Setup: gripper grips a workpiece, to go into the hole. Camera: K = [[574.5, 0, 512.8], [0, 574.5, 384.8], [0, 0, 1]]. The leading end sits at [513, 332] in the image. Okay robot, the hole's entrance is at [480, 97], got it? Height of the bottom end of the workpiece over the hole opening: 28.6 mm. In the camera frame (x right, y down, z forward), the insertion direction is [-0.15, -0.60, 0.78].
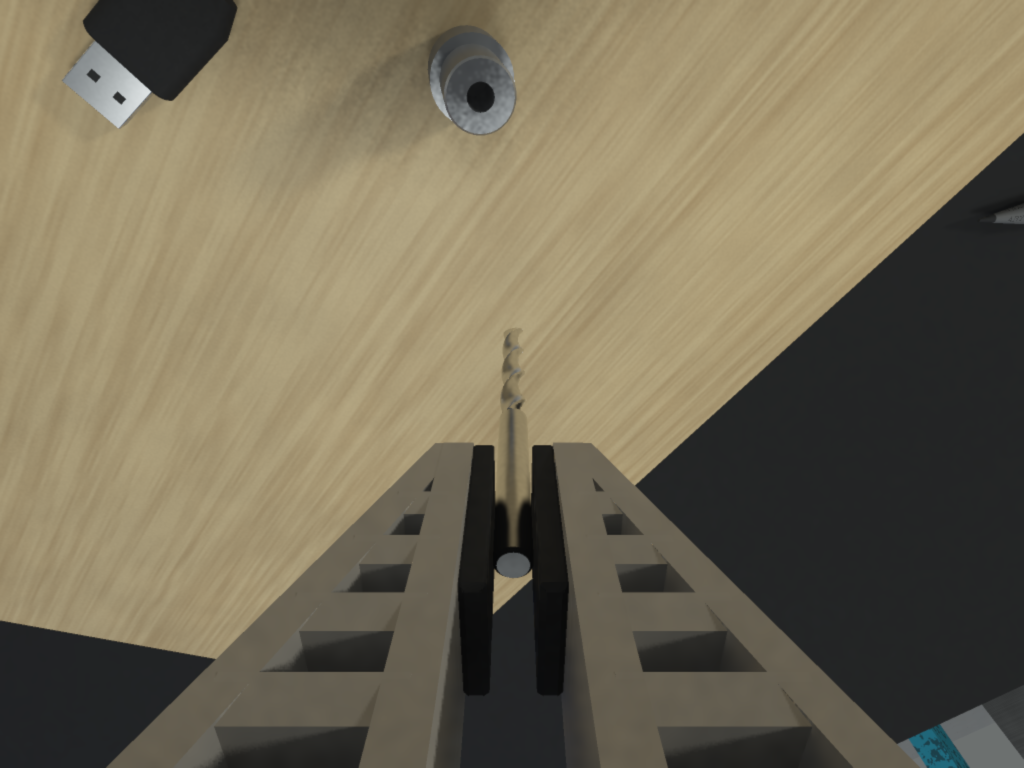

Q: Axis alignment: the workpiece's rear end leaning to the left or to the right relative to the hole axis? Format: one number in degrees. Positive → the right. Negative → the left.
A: -4
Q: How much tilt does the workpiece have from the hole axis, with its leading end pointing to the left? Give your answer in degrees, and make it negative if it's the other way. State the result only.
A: -4
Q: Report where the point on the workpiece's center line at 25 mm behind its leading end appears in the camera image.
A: [513, 391]
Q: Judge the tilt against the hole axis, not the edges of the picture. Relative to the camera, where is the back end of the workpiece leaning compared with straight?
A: Toward the camera
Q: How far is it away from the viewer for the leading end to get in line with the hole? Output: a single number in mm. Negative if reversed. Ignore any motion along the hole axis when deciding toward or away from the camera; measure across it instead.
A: -33
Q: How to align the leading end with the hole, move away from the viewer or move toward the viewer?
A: Toward
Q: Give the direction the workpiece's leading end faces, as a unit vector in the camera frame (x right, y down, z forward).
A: [0.00, -0.43, 0.90]
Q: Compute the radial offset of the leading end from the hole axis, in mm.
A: 34
